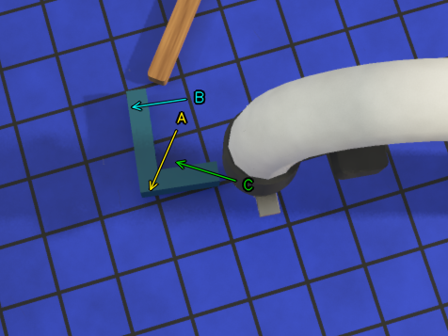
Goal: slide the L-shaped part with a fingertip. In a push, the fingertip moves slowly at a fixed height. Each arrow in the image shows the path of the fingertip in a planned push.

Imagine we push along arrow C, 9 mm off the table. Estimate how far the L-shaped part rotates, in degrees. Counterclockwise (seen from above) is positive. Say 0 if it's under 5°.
0
